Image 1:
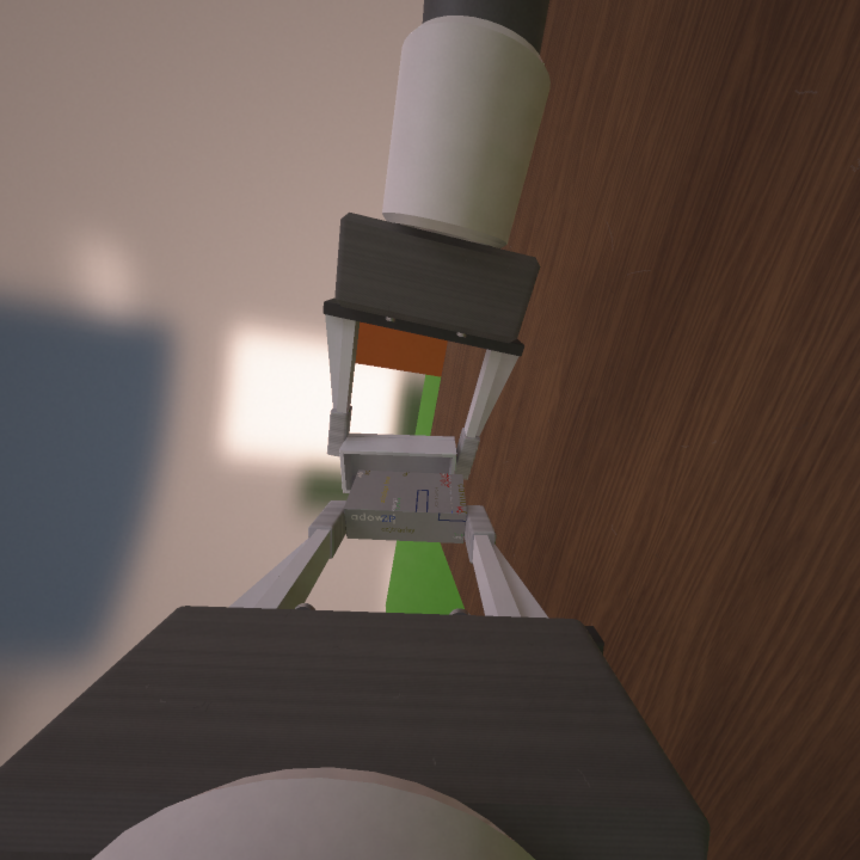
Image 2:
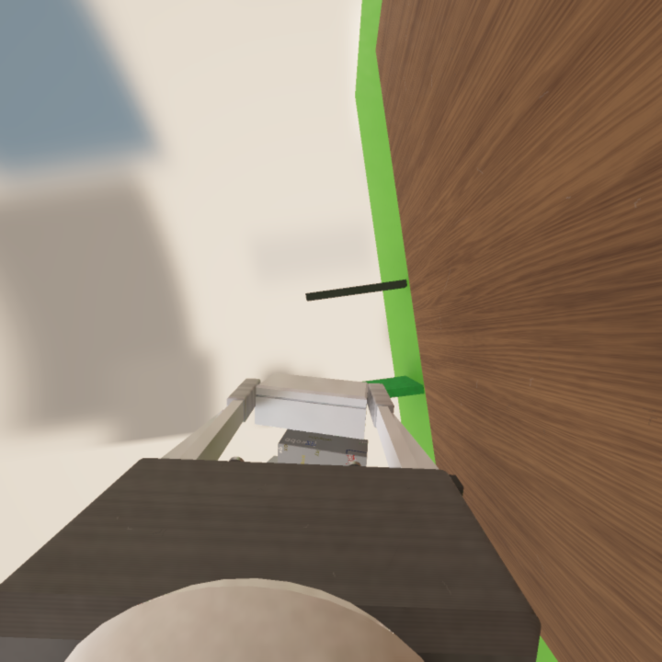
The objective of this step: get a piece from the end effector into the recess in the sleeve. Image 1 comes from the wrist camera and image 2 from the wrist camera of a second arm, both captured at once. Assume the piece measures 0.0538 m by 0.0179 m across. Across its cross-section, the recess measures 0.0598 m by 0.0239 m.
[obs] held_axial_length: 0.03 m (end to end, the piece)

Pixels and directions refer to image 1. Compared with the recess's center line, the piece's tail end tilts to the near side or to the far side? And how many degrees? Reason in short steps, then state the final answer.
If it were straight, the piece would be seen about 33° from end-on
It's seen about 37° from end-on
Its tail end leans 37 - 33 = 4° to the far side, so its leading end points to the near side
=> 4° to the far side

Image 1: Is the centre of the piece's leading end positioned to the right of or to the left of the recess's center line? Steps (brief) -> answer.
Leading end at (410, 486), recess at (398, 474)
Gap along the axis ≈ 12.2 mm
Pushed straight in, it lands at (411, 474)
Its miss has a component of 13.5 px right
Scale that way ≈ 1.78 px/mm
Offset = 13.5 / 1.78 = 7.6 mm
=> right

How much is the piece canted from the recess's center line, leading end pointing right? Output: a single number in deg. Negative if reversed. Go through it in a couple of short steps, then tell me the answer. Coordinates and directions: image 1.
Leading end at (410, 486)
30 mm back along its center line: (405, 526)
If it were straight, that would be at (406, 523)
The difference has a component of 0.3 px left
At about 2.24 px/mm, that's 0.3 / 2.24 = 0.1 mm
Its tail end leans asin(0.1 / 30) = 0° that way
=> 0
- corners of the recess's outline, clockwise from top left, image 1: (343, 453), (452, 457), (449, 494), (346, 490)
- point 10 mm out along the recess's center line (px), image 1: (396, 484)
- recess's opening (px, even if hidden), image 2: (313, 420)
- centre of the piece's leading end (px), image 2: (324, 441)
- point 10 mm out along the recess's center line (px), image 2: (312, 435)
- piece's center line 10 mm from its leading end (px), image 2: (323, 455)
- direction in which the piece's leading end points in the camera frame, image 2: [0.05, -0.98, -0.18]
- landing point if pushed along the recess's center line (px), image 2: (325, 422)

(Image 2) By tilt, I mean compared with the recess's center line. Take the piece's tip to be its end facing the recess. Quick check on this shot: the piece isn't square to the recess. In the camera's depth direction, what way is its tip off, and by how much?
Toward the camera, 3°

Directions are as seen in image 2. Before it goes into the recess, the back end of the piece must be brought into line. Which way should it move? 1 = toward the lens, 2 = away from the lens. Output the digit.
1
